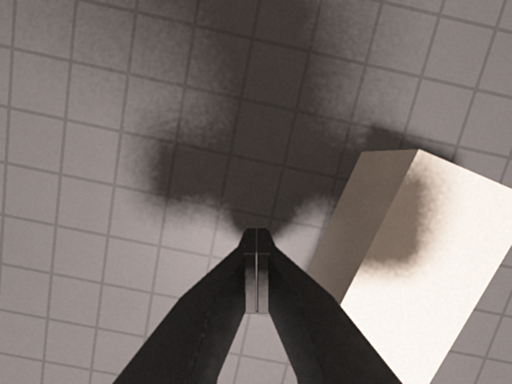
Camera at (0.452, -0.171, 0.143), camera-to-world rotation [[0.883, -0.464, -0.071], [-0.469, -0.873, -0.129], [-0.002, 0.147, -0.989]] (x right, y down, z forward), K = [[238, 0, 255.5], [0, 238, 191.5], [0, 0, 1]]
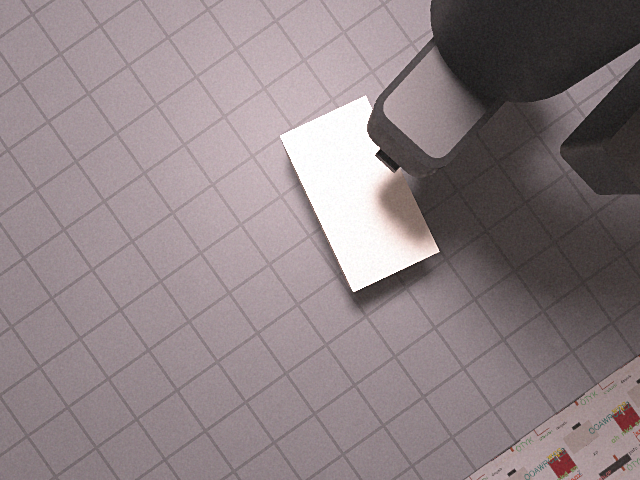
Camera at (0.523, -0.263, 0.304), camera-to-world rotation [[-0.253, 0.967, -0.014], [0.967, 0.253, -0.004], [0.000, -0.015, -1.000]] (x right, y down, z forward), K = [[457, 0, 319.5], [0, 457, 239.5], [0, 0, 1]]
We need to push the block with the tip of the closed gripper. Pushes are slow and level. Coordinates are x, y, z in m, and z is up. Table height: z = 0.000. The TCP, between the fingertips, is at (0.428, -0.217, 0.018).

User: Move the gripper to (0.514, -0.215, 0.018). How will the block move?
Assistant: It slides, and turns clockwise by about 25° (seen from above).

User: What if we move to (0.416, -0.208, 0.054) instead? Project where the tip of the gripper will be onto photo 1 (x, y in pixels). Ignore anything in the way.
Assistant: (220, 279)

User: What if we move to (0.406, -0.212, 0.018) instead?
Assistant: (216, 260)
